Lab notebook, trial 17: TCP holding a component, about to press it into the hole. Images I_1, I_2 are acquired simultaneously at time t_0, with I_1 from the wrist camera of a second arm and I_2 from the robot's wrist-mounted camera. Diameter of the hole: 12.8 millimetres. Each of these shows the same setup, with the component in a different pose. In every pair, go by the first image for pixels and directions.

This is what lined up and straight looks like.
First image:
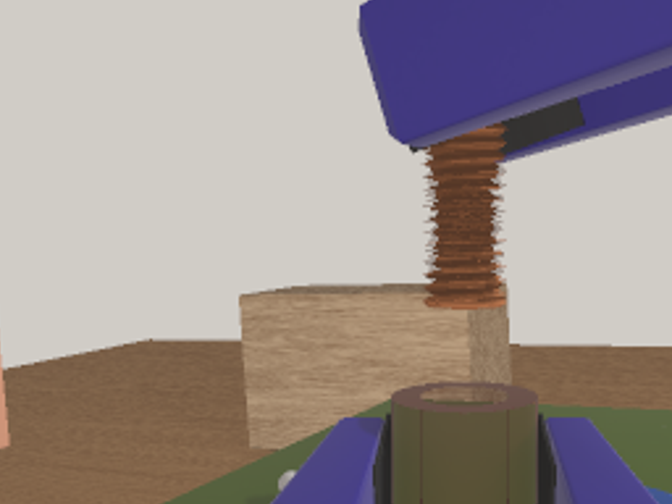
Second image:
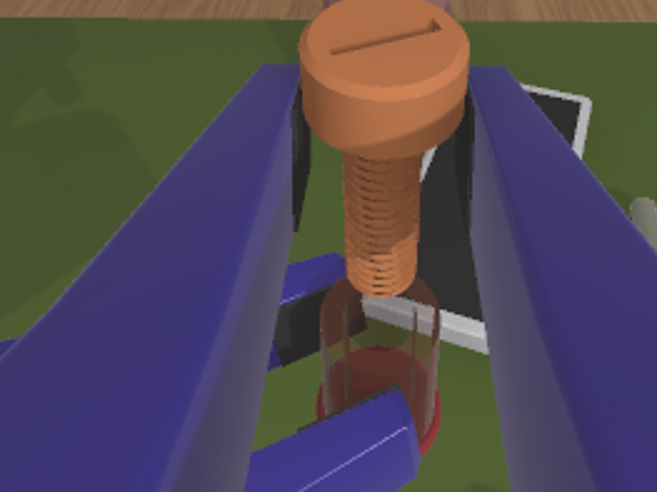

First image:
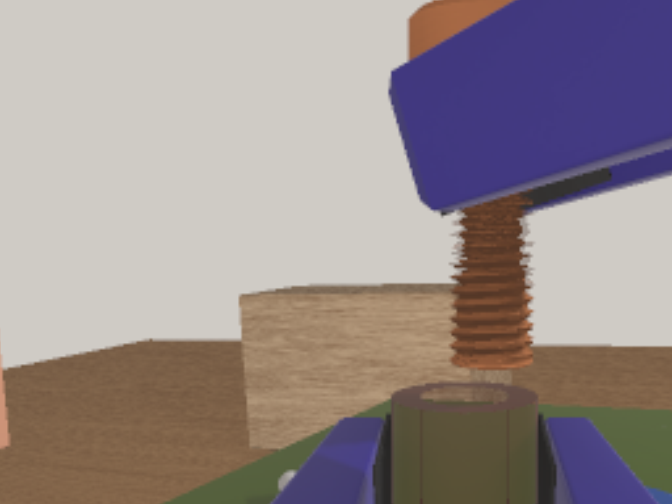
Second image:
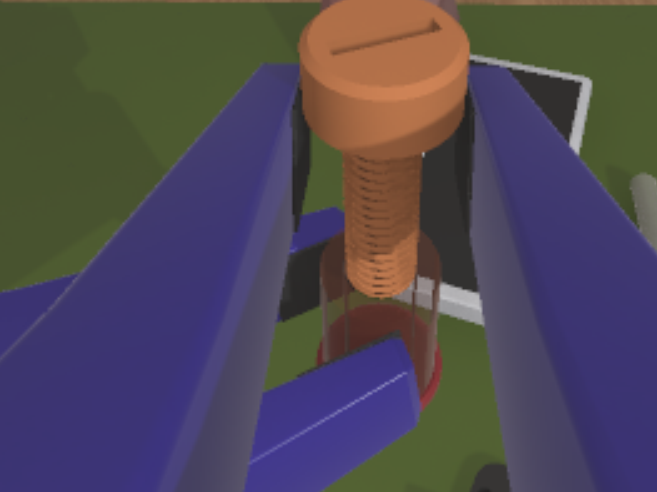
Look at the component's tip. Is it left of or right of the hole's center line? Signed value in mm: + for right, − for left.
+4
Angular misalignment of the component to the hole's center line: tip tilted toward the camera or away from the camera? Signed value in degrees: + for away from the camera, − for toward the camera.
0
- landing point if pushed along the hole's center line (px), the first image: [491, 397]
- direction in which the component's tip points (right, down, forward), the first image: [0.00, 1.00, 0.09]
